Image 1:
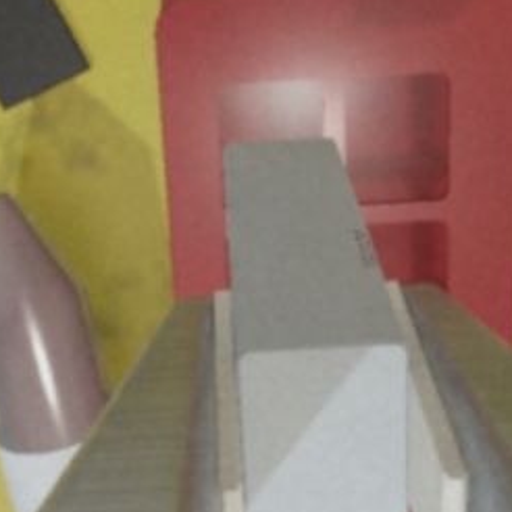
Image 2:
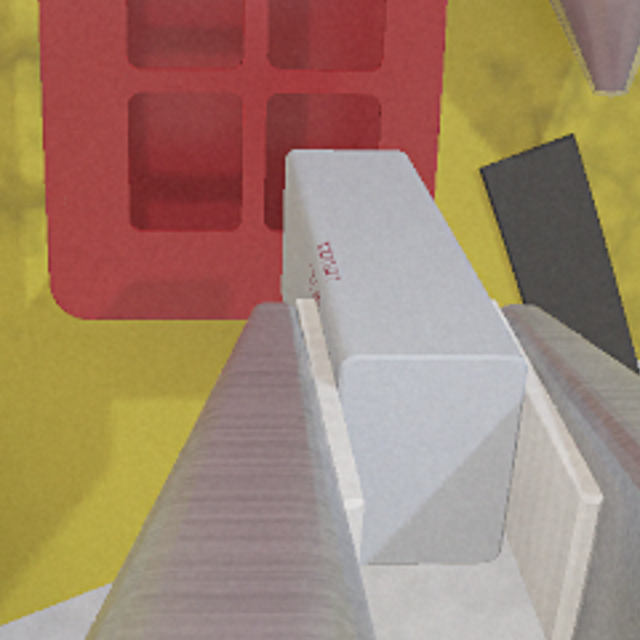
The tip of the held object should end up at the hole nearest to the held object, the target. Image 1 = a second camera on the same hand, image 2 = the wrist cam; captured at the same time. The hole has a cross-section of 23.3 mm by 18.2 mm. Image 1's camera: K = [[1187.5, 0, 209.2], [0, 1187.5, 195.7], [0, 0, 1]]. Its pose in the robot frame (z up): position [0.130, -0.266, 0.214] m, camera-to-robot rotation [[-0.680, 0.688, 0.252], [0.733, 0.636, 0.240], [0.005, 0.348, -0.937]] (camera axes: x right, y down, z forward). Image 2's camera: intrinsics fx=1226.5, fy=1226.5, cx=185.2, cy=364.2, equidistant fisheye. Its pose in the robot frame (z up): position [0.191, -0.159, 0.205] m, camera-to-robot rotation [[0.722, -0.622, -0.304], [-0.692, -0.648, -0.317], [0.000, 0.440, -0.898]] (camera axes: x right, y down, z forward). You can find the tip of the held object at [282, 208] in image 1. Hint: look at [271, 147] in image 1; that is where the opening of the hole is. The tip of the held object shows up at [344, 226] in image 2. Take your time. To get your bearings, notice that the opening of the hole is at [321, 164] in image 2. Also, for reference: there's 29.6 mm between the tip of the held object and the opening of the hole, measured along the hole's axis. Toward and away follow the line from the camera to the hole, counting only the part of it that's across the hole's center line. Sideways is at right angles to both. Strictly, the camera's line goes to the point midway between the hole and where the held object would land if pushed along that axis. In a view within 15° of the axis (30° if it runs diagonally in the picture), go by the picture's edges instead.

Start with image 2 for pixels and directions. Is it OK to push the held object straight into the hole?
Yes. It's lined up and straight, so slide it straight in.
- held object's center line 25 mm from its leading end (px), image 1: [294, 278]
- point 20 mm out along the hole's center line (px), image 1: [278, 186]
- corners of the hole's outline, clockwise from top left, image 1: [215, 85], [322, 79], [325, 207], [223, 213]
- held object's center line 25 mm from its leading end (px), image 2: [368, 296]
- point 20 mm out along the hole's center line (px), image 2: [336, 204]
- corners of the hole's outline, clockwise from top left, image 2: [266, 92], [381, 94], [374, 233], [263, 232]
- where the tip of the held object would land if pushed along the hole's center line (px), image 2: [321, 164]
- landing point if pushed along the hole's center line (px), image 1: [271, 147]
